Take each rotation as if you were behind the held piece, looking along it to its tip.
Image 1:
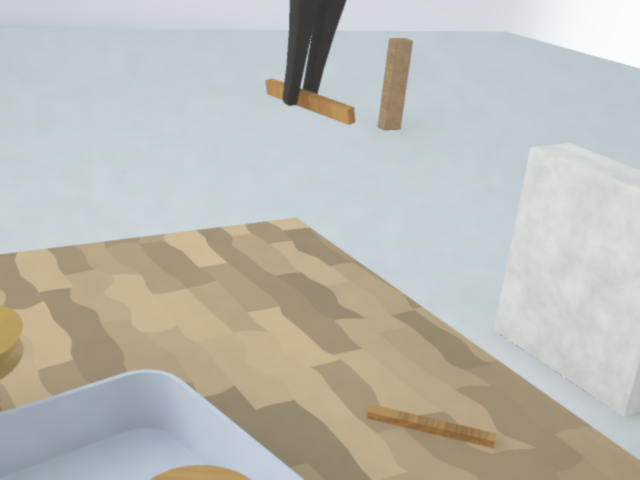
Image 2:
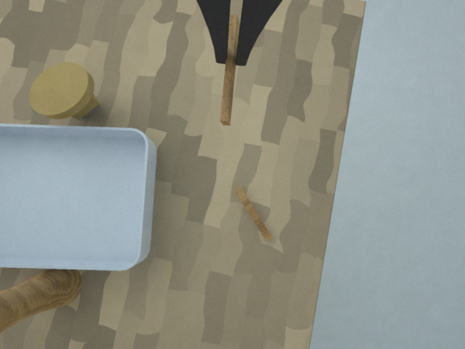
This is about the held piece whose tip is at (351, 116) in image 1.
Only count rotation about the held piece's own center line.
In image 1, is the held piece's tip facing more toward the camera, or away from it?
Toward
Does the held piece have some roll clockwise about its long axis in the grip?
Yes
